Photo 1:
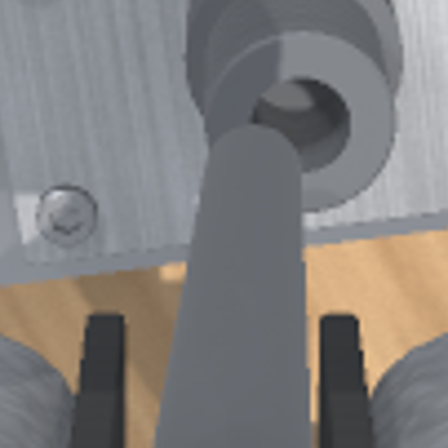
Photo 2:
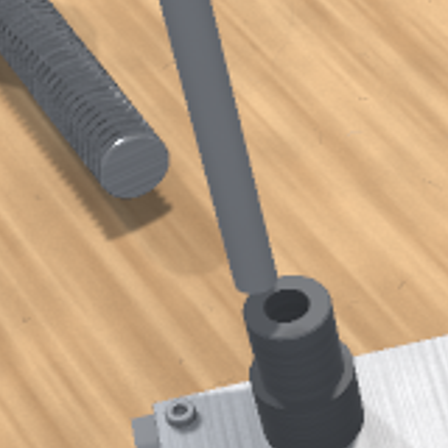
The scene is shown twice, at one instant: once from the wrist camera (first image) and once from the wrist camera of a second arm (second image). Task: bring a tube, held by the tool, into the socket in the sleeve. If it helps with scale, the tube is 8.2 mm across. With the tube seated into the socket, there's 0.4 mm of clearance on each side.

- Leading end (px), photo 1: (252, 172)
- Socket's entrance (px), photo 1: (300, 125)
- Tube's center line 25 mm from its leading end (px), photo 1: (248, 235)
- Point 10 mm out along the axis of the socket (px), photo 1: (304, 164)
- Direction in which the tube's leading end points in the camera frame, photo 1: [0.03, -0.18, 0.98]
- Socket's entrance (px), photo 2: (286, 305)
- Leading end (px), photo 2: (256, 281)
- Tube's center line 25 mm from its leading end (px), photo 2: (227, 167)
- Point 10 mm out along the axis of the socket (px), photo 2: (278, 268)
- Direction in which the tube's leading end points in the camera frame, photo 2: [0.09, 0.73, 0.68]
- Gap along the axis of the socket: 9 mm
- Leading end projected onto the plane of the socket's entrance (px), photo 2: (264, 312)
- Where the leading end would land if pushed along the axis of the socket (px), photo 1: (251, 138)

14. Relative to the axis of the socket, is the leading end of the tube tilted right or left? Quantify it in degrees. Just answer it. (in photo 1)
1 deg right

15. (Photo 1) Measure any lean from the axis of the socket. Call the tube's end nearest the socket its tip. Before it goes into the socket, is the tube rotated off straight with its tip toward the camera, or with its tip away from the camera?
It's rotated with its tip away from the camera.

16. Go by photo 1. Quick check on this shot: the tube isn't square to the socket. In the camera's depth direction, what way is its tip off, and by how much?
Away from the camera, 10°

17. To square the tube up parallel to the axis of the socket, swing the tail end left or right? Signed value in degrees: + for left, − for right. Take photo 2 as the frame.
0

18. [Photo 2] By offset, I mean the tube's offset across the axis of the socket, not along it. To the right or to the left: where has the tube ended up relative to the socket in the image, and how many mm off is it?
To the left, 4 mm

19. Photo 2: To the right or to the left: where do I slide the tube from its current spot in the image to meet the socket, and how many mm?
To the right, 4 mm
